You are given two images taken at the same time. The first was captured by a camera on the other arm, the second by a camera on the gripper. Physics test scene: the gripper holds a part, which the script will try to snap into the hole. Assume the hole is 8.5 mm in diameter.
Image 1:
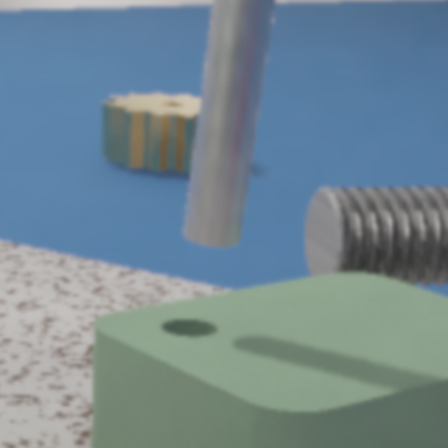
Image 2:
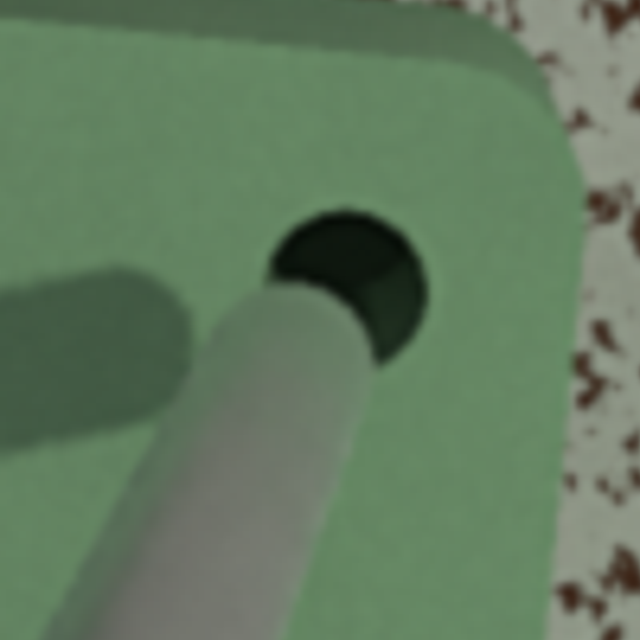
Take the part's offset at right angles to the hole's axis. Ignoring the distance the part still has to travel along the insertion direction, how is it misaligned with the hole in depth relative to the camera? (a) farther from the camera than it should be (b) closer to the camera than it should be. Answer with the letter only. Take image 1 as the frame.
b
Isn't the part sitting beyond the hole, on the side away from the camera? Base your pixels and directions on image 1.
No
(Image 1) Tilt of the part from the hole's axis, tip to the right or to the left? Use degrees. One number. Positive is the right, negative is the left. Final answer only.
-5
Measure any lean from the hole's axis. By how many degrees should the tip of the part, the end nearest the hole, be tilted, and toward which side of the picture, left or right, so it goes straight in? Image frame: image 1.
5° to the right
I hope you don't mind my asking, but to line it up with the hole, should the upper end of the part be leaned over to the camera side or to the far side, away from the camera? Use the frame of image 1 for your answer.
Far side
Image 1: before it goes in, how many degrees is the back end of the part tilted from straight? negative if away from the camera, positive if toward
+3°
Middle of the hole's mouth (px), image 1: (189, 327)
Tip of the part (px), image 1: (211, 238)
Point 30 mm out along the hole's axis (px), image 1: (198, 119)
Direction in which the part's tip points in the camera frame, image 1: [-0.14, 0.90, 0.41]
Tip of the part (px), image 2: (289, 368)
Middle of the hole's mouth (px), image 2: (345, 292)
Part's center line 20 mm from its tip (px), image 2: (237, 482)
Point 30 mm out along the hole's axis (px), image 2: (345, 427)
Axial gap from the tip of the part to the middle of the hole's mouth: 13.8 mm
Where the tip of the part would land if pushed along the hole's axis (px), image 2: (293, 310)
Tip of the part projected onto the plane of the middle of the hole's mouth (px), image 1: (206, 331)
